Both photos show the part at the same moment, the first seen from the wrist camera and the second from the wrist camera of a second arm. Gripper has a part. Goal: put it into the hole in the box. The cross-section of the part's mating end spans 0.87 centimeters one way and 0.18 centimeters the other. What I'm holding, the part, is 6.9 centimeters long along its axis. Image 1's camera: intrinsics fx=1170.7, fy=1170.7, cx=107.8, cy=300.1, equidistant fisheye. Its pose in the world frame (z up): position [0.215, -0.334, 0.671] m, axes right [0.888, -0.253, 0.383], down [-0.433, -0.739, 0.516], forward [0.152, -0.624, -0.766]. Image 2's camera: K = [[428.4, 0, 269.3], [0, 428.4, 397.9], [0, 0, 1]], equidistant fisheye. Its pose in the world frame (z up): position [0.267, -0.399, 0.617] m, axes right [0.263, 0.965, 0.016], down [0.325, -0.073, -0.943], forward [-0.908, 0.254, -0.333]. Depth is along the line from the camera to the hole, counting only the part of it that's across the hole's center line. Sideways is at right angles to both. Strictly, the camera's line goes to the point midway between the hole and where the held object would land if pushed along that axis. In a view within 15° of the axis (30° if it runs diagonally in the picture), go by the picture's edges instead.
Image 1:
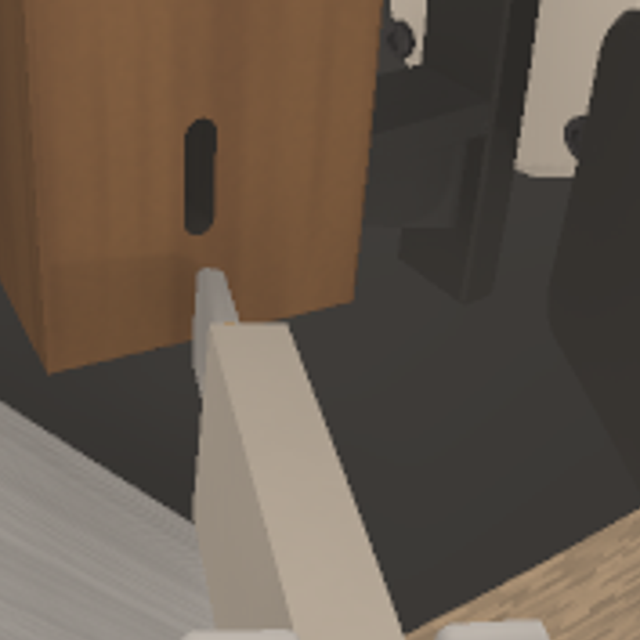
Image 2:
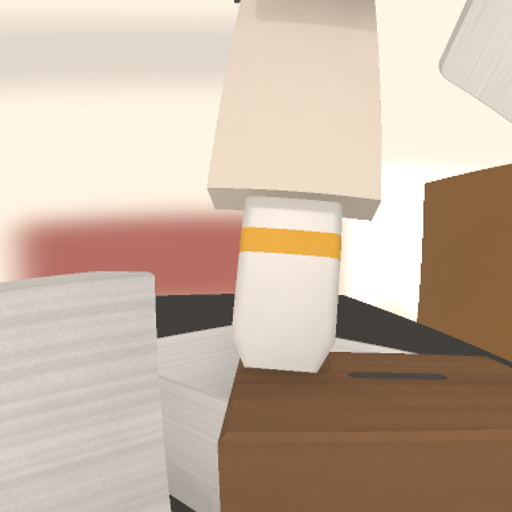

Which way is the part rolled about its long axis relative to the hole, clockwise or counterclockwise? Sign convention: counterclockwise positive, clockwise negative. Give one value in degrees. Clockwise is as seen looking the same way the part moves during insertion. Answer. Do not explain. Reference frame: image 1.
-4
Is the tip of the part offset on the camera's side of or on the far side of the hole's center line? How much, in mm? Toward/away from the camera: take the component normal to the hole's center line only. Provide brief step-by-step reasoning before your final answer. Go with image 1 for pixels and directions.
Image 1: tip at (203, 303), hole at (200, 178)
Image 2: tip at (280, 370), hole at (399, 375)
Let g be the gap along the axis, d the offset away from image 1's camera, and s the offset to the right in image 1
s ≈ -5.4 mm
In image 1 it looks 7.1 mm out along the axis: 0.6 g + 0.8 d + 0.04 s = 7.1
In image 2 it looks -0.3 mm out along the axis: 0.98 g - 0.17 d - 0.13 s = -0.3
Solving: g = 0.5 mm, d = 8.8 mm
Answer: far side, 8.8 mm
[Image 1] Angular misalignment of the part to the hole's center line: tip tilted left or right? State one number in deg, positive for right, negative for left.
+10
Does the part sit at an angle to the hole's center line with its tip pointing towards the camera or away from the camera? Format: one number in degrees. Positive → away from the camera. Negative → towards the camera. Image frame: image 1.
+12
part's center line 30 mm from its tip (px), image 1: (283, 590)
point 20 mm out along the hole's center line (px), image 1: (339, 339)
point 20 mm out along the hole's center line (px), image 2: (406, 146)
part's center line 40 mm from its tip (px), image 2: (307, 20)
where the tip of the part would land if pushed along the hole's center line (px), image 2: (280, 375)
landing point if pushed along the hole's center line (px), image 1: (201, 300)
